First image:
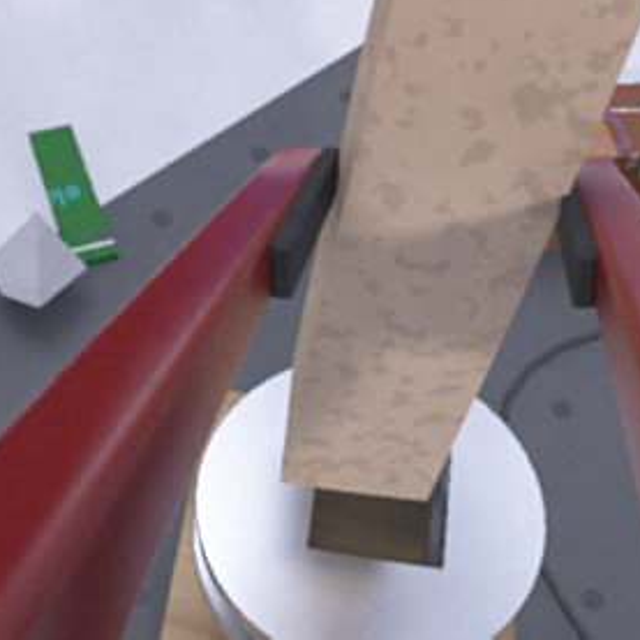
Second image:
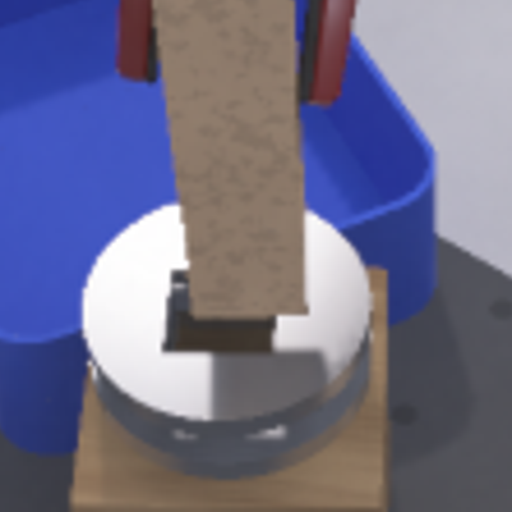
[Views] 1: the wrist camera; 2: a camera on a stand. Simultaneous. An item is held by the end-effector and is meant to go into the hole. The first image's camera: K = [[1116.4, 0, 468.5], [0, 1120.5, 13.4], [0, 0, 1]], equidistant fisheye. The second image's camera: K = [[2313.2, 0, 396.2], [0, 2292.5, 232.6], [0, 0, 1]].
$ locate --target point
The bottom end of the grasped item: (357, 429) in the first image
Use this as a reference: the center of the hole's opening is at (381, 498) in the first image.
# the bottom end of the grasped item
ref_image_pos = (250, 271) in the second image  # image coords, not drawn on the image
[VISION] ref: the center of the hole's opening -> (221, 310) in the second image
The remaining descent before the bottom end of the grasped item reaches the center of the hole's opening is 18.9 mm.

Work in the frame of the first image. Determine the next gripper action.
Tilt the item's rear end 2 deg towards the camera, pivoting on its tip. Roll it 3 deg clockwise, as seen from its rear end. Move the item 8.6 mm right and 1.9 mm towards the camera. Then push it straight in.

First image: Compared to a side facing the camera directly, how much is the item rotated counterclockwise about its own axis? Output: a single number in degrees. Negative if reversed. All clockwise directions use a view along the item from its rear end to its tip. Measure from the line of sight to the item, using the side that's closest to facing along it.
+12
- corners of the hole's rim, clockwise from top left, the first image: (323, 428), (452, 450), (443, 569), (306, 548)
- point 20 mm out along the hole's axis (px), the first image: (401, 453)
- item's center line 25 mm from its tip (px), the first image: (382, 352)
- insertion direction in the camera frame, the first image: [-0.23, 0.73, 0.64]
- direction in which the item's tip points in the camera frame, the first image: [-0.23, 0.76, 0.61]
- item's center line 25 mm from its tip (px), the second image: (244, 201)
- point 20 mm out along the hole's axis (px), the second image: (215, 254)
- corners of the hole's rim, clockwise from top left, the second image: (170, 266), (279, 267), (274, 354), (161, 353)
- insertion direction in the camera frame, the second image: [0.01, 0.64, 0.77]
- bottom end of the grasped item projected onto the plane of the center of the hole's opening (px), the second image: (255, 323)
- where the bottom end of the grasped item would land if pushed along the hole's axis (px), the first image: (342, 473)
